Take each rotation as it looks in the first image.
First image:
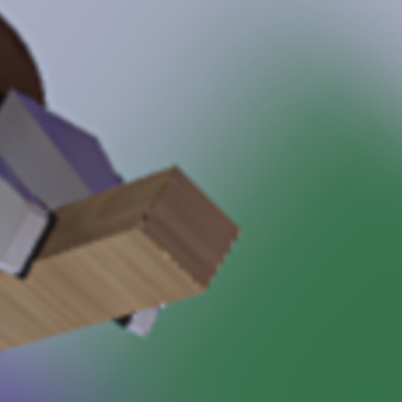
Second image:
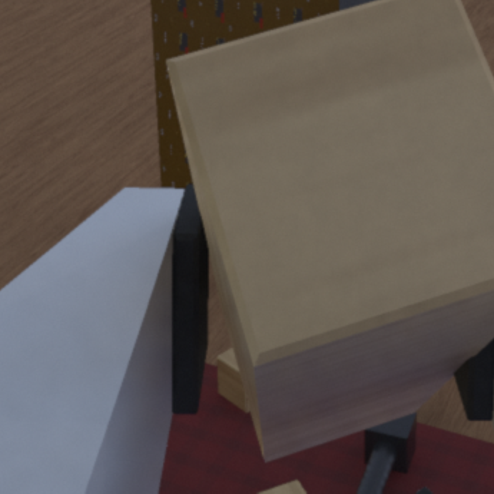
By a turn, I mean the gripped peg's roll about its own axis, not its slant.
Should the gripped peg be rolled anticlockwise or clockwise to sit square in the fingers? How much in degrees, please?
18° anticlockwise
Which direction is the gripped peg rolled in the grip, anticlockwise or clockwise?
Clockwise
